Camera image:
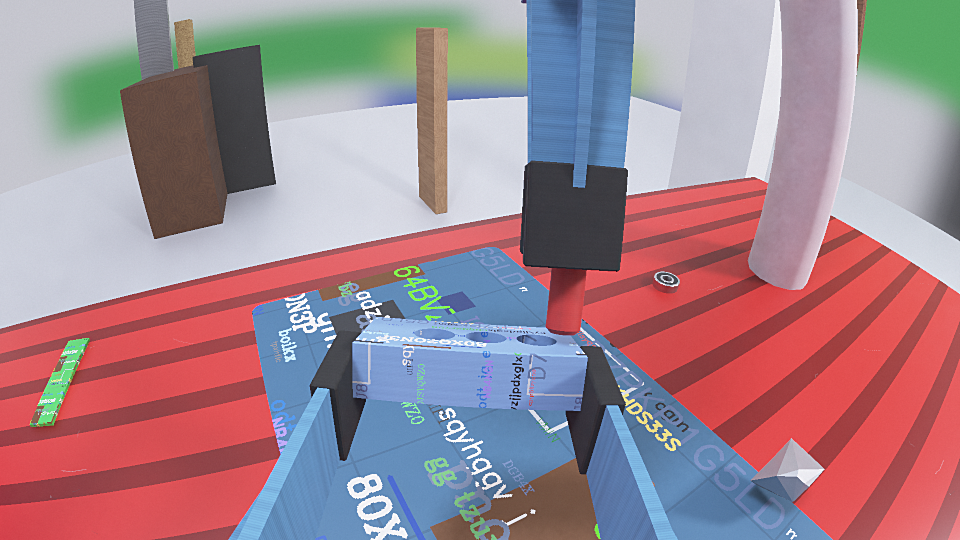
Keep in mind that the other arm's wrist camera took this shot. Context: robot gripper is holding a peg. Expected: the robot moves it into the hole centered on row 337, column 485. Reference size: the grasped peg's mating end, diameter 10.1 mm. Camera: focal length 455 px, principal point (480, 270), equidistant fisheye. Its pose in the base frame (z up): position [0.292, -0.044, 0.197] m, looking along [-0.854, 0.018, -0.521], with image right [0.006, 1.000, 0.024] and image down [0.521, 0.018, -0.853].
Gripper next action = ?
Tilt the peg's back end 6° toward the camera, pivoting on its tip. Shift the peg 21.7 mm left. Then slide it straight in.
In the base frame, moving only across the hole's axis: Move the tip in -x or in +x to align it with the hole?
-x
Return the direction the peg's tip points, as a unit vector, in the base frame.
[0.49, -0.07, -0.87]
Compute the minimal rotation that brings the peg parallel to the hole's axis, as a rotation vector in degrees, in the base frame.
[2, 5, 0]
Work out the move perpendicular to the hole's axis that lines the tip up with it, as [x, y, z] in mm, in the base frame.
[-3.0, -21.5, -0.2]
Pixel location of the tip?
(562, 333)
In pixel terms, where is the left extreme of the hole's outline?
(465, 335)
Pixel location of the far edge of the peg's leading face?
(561, 331)
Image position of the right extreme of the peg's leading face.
(575, 334)
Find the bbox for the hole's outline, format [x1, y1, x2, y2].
[465, 331, 506, 343]
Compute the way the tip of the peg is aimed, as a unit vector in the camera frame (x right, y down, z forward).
[-0.09, 1.00, 0.03]
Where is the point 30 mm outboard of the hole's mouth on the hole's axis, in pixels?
(493, 232)
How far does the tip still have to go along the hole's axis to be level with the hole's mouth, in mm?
3.1 mm
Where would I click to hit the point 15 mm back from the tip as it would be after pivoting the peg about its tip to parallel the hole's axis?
(567, 281)
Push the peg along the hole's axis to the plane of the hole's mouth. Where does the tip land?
(561, 343)
